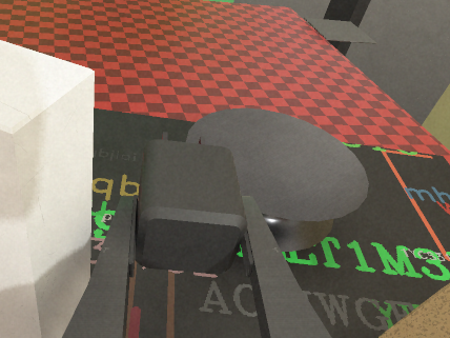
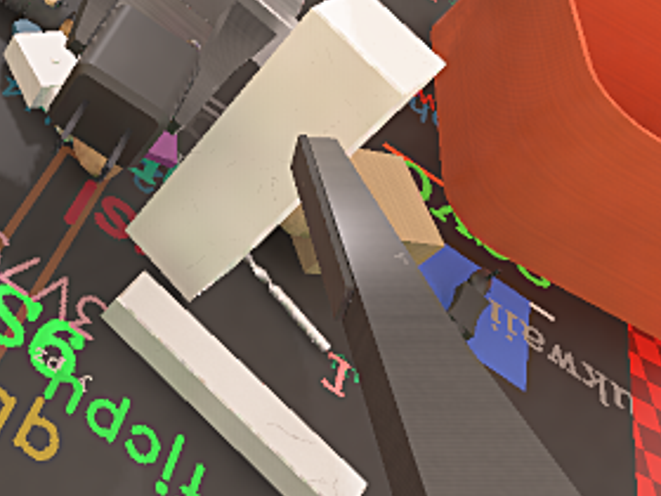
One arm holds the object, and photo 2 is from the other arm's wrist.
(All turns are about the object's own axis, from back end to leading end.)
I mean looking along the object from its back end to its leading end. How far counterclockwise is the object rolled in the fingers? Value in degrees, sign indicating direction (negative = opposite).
-7.9
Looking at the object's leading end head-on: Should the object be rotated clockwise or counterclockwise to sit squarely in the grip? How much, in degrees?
7.9 degrees clockwise
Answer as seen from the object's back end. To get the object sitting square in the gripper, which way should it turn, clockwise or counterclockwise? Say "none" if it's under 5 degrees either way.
counterclockwise
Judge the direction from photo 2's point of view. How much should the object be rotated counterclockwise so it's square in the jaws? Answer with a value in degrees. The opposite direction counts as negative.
-7.9
